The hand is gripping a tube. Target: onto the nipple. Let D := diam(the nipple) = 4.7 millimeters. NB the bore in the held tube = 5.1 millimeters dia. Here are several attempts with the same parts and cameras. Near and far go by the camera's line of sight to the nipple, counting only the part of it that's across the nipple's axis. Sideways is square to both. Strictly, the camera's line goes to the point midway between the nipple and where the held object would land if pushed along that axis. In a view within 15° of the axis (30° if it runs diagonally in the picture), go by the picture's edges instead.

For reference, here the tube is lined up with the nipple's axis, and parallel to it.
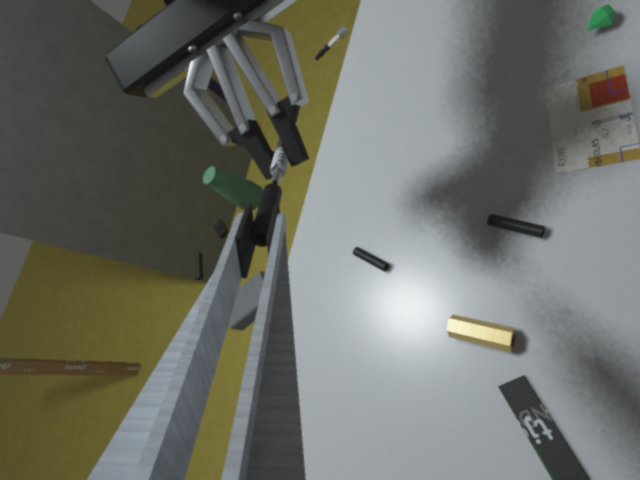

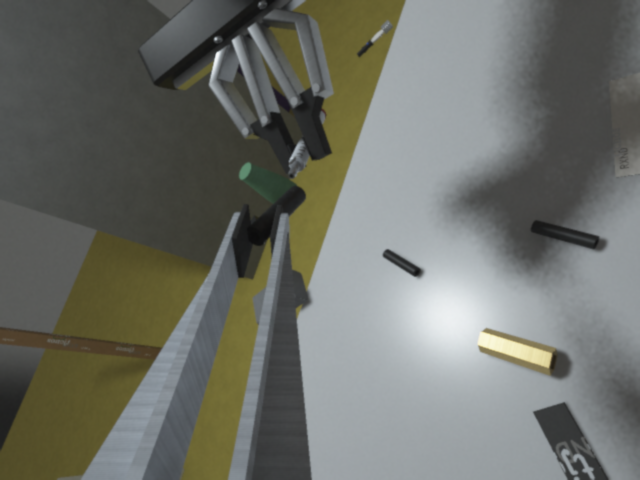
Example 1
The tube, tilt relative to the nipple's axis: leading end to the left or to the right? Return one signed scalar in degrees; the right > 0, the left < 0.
15
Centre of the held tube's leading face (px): [297, 194]
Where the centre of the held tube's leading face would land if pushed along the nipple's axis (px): [300, 187]
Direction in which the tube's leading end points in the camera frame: [0.41, -0.55, 0.73]

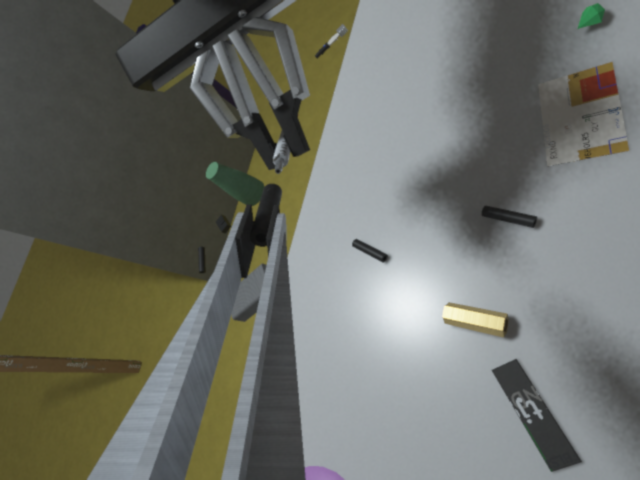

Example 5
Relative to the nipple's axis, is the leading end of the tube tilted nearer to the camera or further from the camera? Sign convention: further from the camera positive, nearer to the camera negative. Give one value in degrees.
0

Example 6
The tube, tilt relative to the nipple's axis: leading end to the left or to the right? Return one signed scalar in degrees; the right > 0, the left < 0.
0
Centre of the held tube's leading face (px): [272, 191]
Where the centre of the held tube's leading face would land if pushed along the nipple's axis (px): [277, 171]
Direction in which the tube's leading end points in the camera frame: [0.02, -0.60, 0.80]

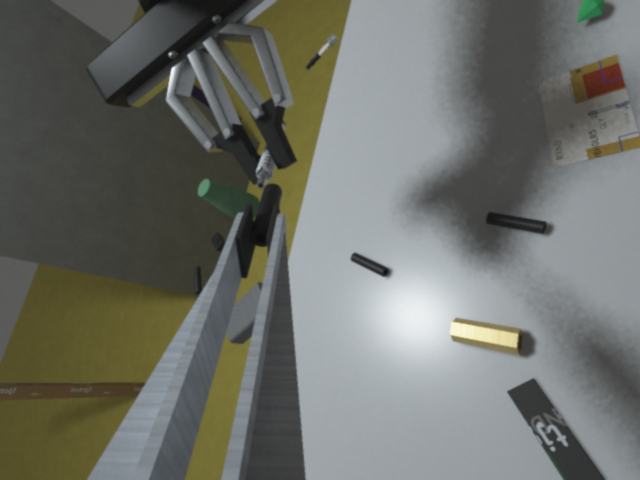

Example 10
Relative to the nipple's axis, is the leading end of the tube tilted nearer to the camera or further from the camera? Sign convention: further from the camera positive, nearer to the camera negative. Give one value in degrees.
-2

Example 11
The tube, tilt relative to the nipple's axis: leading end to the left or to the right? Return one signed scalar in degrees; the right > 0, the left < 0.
0
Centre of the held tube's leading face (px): [272, 191]
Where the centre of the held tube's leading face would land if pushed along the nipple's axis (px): [273, 188]
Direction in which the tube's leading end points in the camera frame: [0.02, -0.60, 0.80]

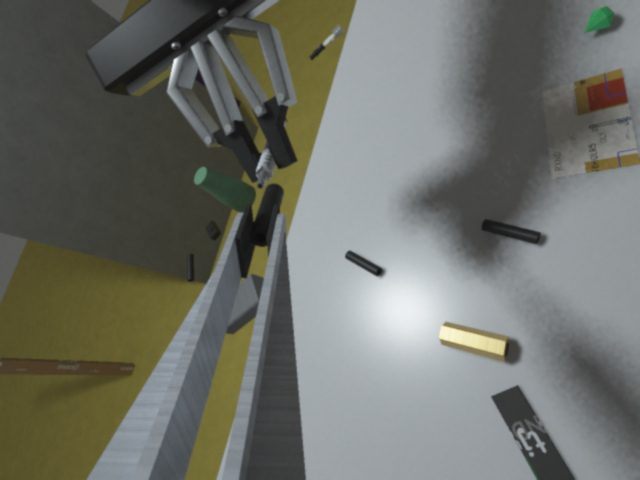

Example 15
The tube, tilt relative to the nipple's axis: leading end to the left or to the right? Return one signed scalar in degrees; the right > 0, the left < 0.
2
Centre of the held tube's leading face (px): [274, 191]
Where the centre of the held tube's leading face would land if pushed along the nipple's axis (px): [275, 190]
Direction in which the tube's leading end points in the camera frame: [0.05, -0.60, 0.80]

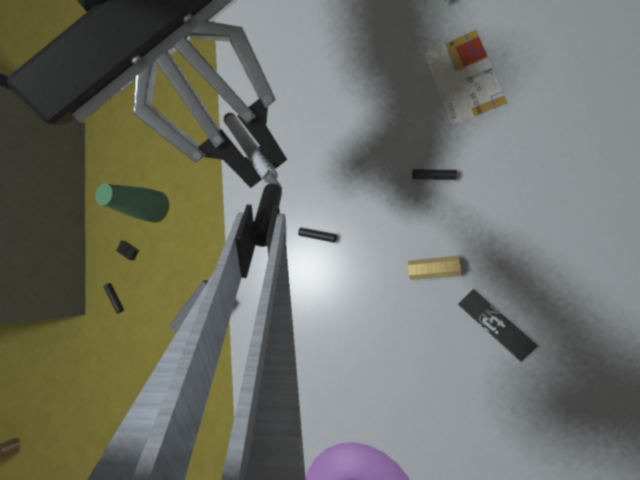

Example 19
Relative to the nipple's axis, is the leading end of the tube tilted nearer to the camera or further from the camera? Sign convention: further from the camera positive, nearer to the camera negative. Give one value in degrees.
16

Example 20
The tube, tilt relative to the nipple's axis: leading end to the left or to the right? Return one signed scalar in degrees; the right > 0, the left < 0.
22
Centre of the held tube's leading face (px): [272, 191]
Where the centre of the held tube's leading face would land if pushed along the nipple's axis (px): [269, 186]
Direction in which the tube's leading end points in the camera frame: [0.02, -0.60, 0.80]

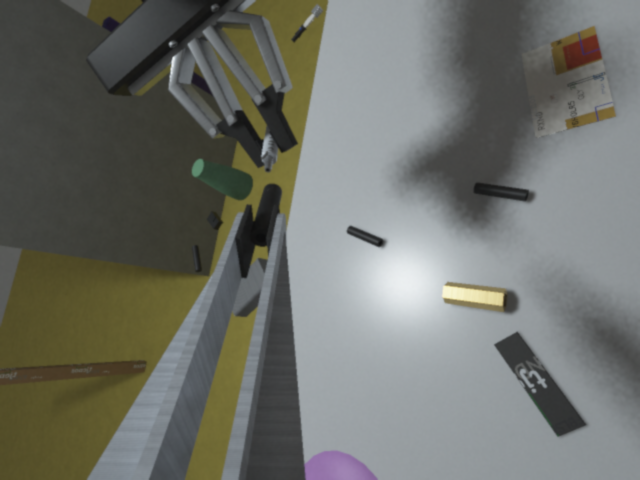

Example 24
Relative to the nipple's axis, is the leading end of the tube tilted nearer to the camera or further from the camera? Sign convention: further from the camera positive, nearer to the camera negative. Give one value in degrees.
2

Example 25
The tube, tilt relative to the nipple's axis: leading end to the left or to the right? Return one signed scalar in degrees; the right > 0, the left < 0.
5
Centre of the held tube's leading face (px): [272, 191]
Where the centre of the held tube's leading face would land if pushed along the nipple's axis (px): [274, 171]
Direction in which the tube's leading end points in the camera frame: [0.02, -0.60, 0.80]

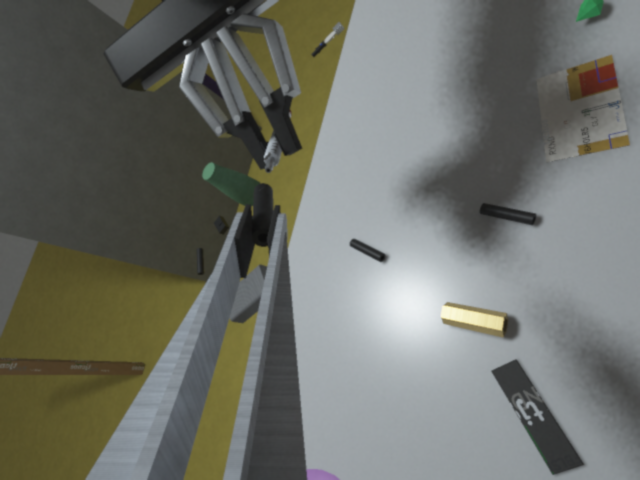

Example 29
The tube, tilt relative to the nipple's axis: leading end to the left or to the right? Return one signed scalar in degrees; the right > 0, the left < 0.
-8
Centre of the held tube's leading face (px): [263, 191]
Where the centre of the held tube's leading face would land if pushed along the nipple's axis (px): [268, 173]
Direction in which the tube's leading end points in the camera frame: [-0.13, -0.60, 0.79]
